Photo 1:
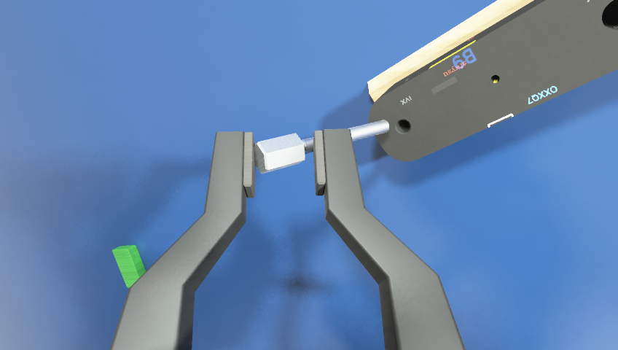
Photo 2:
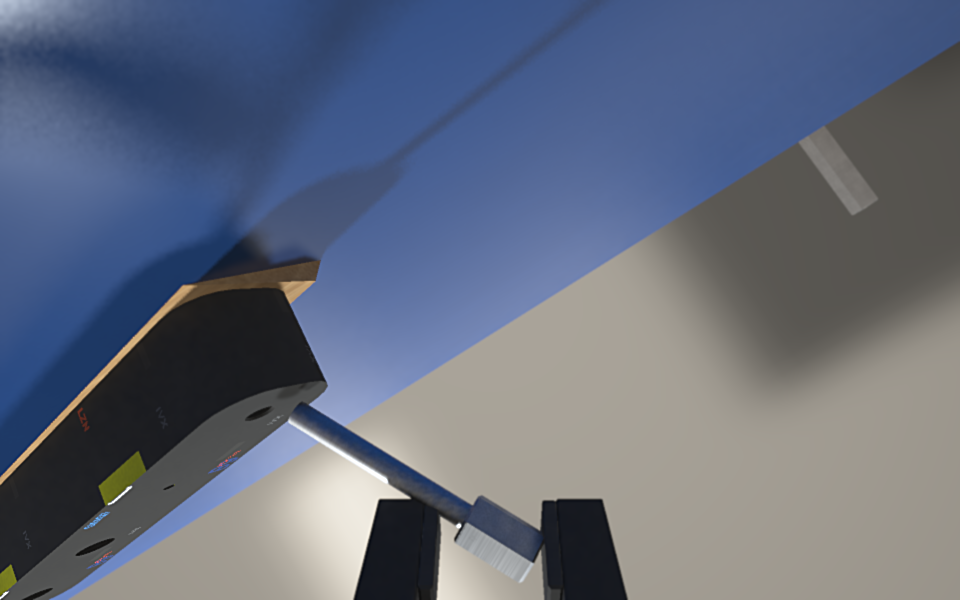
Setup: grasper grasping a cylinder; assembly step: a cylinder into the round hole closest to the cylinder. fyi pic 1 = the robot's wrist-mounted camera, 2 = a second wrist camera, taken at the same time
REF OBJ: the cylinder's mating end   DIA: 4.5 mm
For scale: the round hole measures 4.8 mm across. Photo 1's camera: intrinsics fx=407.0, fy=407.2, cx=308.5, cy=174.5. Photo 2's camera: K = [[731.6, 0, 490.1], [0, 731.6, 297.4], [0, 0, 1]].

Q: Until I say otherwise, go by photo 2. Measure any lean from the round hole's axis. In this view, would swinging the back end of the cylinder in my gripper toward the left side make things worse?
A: No
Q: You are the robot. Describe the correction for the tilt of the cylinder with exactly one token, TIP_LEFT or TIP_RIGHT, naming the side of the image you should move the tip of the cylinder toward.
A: TIP_RIGHT
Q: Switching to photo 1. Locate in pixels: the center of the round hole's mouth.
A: (403, 126)
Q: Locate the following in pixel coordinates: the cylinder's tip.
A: (384, 126)
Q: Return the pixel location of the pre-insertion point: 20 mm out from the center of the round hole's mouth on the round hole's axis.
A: (387, 148)
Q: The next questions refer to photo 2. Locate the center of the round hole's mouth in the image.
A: (260, 413)
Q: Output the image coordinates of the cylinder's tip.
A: (296, 412)
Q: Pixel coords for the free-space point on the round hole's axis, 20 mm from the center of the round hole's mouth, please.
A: (305, 515)
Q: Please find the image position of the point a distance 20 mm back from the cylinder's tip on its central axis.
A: (389, 469)
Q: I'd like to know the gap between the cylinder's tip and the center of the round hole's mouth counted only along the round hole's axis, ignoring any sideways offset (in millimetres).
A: 3
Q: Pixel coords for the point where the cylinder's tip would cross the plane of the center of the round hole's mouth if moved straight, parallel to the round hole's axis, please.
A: (290, 398)
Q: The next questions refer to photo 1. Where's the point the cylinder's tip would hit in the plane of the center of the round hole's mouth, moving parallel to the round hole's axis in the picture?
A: (386, 123)
